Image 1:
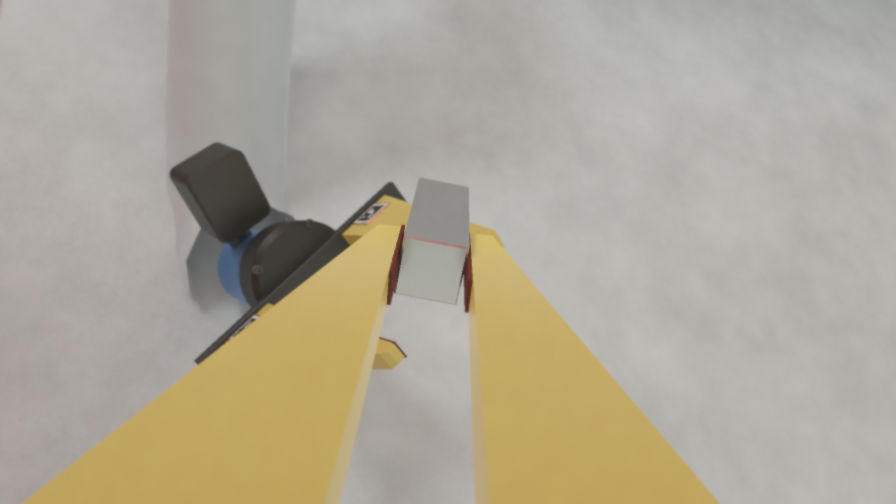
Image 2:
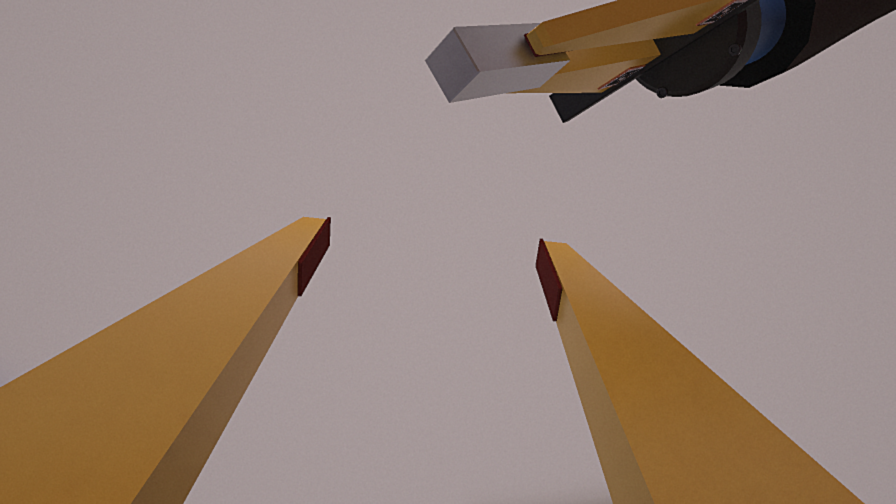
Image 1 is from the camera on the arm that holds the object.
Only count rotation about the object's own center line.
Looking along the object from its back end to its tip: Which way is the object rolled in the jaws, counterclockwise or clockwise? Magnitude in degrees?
clockwise, 5 degrees

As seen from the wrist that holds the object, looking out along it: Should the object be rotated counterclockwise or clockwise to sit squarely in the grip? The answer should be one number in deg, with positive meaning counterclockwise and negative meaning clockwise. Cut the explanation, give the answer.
5

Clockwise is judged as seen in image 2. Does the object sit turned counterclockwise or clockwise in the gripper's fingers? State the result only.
counterclockwise

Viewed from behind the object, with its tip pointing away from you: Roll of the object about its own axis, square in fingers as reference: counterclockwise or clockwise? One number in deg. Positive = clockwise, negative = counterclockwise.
5
